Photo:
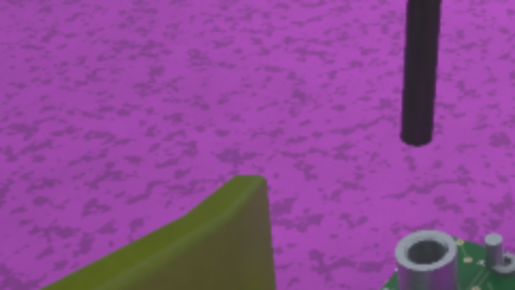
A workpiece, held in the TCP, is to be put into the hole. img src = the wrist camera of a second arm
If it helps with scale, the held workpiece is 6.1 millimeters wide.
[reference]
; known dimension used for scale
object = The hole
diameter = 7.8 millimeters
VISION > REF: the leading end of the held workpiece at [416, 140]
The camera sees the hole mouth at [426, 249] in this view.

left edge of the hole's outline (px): [406, 251]
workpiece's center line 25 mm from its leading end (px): [423, 12]
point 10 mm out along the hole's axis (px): [422, 210]

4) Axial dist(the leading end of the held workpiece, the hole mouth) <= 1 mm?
no
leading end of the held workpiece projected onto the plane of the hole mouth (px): [425, 249]
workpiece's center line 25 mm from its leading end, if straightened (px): [405, 18]

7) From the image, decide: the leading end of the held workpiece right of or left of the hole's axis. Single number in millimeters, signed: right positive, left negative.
-0.1

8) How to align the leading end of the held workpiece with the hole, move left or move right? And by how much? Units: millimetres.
right, 0.1 mm

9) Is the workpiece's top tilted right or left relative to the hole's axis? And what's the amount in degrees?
right, 7°

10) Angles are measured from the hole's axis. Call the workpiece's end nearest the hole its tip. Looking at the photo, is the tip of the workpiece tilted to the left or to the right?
To the left.

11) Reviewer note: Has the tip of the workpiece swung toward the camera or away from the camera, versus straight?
The tip has swung 7° toward the camera.

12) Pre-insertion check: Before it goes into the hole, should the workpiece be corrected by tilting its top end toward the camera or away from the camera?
Its top end should be tilted 7° toward the camera.
